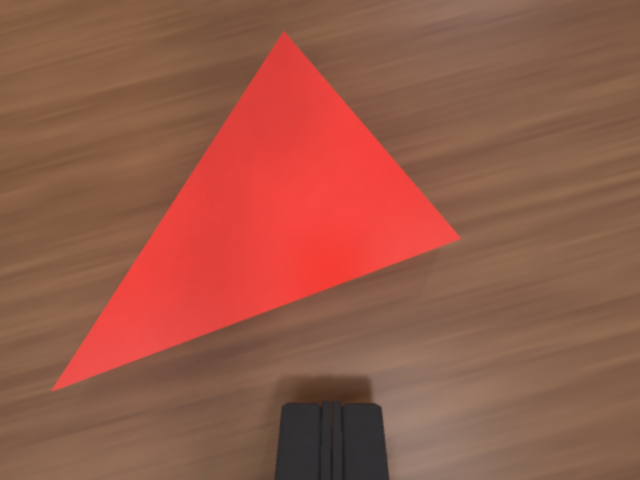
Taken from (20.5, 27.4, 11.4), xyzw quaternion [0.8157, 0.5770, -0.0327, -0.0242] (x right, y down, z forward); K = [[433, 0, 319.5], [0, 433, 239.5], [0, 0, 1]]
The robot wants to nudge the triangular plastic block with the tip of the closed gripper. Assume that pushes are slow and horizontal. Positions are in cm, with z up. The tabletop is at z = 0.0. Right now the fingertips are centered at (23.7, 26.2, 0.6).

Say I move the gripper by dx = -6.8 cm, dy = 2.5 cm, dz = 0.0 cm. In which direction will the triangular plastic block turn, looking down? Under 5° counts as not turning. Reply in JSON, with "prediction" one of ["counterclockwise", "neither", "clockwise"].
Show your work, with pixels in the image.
The push goes from (331, 413) to (333, 122).
In the image, it goes mostly up.
The center of mass is at (270, 221).
The push's line passes right of the center of mass.
Pushing up, right of the center of mass, turns it counterclockwise.
Answer: {"prediction": "counterclockwise"}
